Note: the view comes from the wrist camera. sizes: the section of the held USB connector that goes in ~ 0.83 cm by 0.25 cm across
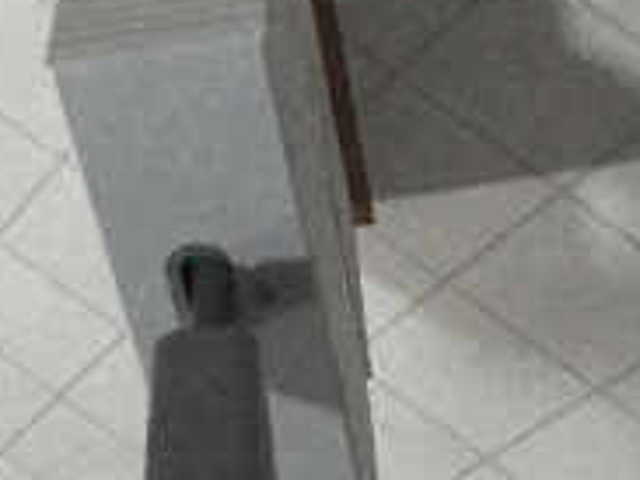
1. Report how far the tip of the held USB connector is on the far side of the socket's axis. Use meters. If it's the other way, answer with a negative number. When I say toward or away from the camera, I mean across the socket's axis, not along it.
0.0001
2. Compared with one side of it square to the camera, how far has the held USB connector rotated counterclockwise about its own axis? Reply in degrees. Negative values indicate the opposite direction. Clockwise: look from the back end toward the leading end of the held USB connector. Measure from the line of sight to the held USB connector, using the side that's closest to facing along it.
7
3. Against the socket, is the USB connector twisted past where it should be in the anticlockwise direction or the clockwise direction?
clockwise
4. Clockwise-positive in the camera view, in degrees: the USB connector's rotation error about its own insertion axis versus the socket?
4°
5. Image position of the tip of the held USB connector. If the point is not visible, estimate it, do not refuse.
(216, 301)
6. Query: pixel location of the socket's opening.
(206, 298)
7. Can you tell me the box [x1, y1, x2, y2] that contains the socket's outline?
[179, 254, 233, 340]
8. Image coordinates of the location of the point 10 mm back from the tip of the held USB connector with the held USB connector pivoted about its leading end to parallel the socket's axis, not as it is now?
(214, 441)
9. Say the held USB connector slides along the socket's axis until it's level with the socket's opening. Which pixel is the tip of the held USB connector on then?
(216, 299)
